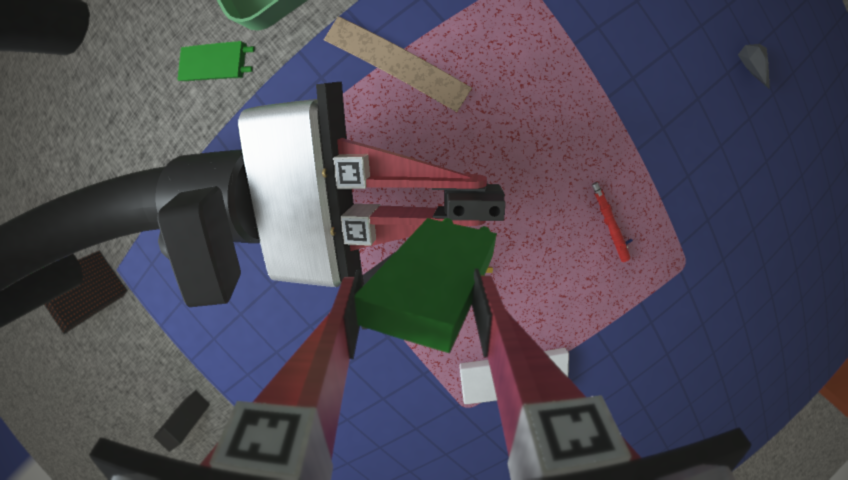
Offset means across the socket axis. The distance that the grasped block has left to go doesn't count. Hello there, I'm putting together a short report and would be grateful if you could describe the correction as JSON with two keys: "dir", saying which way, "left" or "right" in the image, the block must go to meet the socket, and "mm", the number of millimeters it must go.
{"dir": "right", "mm": 6.4}

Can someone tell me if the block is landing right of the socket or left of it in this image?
It's landing left of it.

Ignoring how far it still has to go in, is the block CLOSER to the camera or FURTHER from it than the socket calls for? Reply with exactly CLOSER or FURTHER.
FURTHER

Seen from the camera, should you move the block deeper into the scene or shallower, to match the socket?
Shallower

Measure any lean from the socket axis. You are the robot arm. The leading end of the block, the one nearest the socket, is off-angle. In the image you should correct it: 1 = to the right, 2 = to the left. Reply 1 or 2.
2

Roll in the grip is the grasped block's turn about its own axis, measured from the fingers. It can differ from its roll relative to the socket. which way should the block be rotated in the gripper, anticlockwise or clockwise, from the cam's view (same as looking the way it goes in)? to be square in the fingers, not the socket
anticlockwise

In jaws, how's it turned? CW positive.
+5°

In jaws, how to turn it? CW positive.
-5°

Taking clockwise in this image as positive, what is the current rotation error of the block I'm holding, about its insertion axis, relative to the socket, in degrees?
+5°

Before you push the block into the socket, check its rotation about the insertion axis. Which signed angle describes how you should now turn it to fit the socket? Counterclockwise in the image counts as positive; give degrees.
+5°

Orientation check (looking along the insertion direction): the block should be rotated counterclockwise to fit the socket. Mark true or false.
True
